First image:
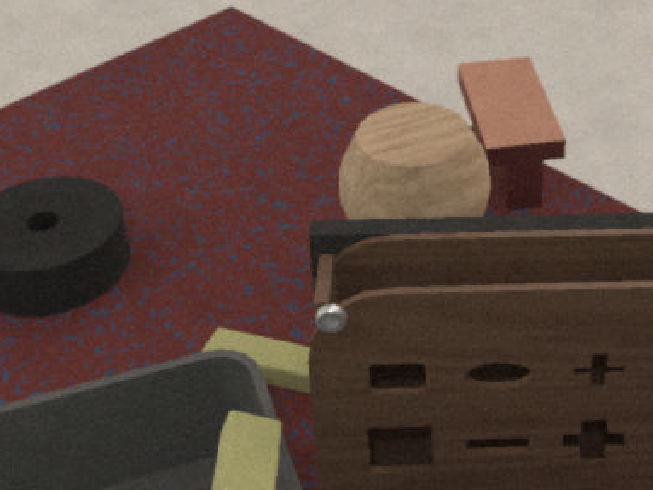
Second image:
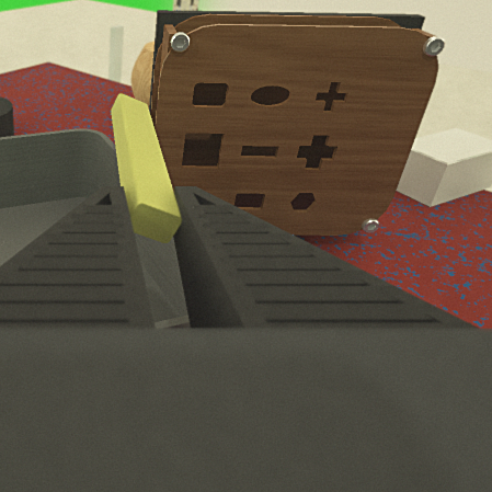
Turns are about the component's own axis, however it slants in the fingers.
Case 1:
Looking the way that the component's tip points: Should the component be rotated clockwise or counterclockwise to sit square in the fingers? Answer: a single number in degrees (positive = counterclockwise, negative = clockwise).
23
